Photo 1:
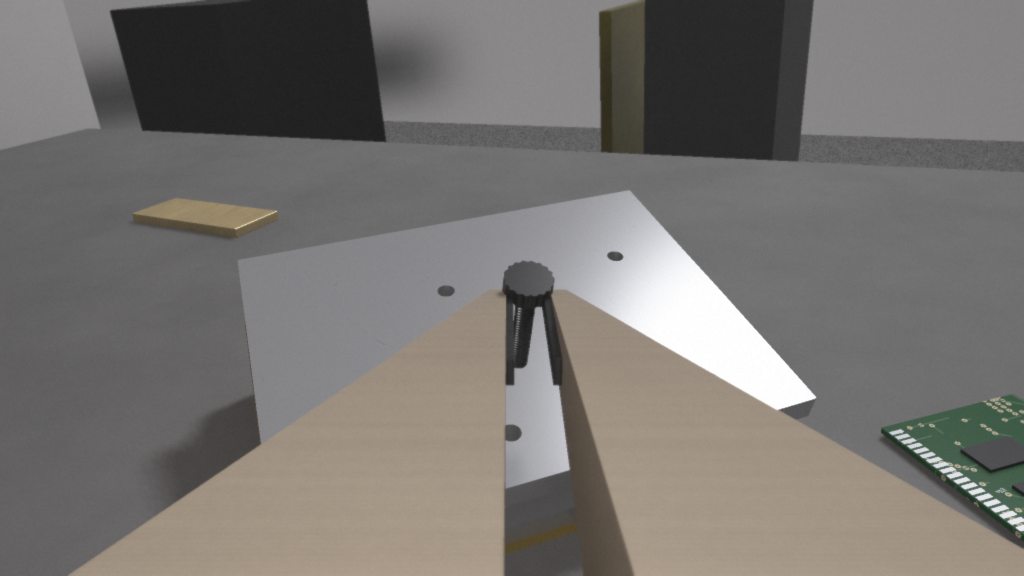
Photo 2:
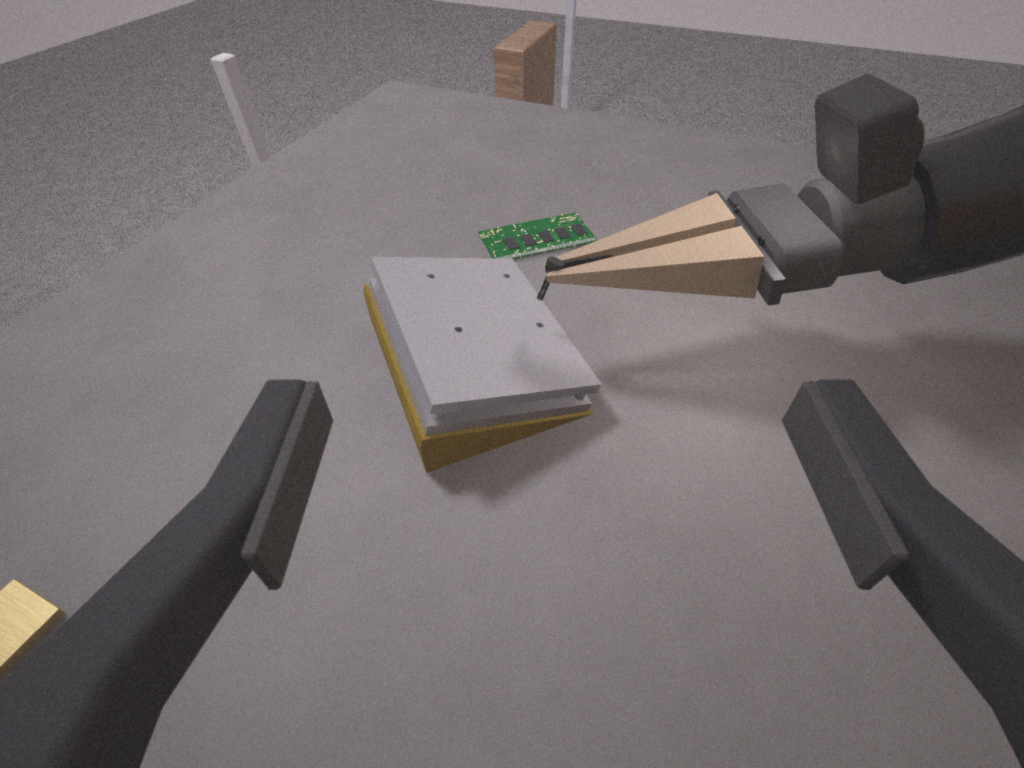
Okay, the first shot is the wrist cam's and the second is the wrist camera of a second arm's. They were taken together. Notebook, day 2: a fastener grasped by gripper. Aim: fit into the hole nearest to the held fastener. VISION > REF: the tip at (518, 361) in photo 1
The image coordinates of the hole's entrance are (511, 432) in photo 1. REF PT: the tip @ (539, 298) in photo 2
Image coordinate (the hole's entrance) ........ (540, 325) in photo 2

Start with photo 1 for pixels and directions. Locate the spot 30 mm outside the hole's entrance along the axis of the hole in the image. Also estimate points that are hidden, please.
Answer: (516, 332)
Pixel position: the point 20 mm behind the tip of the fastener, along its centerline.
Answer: (526, 294)
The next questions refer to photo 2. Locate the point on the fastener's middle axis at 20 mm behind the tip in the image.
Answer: (552, 268)
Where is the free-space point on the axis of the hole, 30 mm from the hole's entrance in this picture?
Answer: (555, 281)
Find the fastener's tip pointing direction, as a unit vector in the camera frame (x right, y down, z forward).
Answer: [-0.33, 0.74, 0.59]
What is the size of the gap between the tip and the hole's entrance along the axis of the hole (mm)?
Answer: 16.7 mm
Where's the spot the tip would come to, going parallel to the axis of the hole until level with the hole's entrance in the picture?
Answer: (531, 322)
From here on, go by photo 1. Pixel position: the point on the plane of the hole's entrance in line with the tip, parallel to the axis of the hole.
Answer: (515, 414)
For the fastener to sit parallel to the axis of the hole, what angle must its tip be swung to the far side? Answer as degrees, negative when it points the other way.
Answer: -4.6
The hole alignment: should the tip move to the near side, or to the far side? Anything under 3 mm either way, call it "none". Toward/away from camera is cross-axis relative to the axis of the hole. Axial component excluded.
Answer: near side
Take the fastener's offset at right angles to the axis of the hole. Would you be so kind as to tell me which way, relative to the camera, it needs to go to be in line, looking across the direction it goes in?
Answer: Toward the camera
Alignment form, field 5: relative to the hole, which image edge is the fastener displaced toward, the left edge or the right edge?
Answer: Right edge
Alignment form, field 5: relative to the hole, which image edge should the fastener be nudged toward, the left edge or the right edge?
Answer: Left edge
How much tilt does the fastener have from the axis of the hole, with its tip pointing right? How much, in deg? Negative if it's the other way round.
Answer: -2.6
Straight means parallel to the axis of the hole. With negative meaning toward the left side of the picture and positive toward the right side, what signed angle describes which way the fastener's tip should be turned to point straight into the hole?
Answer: +2.6°
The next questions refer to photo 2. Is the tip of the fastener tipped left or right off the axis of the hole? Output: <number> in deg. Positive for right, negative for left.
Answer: -3.8
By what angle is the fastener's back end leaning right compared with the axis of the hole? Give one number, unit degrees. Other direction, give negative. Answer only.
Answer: 3.8
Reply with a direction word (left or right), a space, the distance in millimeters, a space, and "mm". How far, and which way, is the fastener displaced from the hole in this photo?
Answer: left 5.2 mm
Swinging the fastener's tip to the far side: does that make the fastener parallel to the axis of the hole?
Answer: yes
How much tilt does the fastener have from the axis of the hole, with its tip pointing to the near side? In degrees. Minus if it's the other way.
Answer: 3.6
